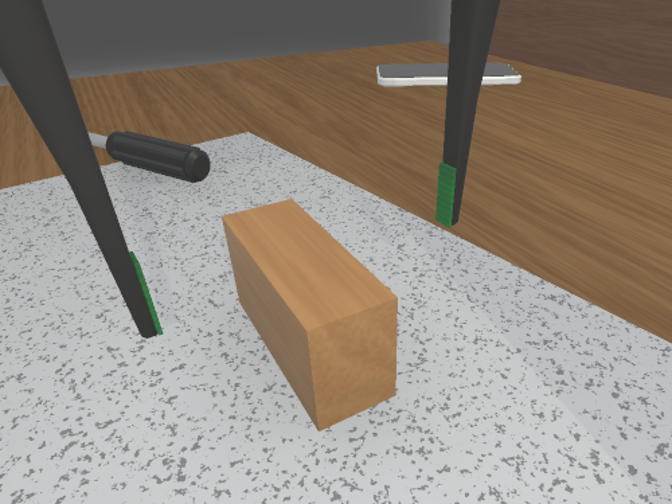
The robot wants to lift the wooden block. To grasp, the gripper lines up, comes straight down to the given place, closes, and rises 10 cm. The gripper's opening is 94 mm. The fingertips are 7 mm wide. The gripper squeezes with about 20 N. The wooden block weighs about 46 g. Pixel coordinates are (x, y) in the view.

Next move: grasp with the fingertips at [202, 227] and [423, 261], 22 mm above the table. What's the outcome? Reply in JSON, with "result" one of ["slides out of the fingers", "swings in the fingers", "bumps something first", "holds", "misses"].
{"result": "slides out of the fingers"}
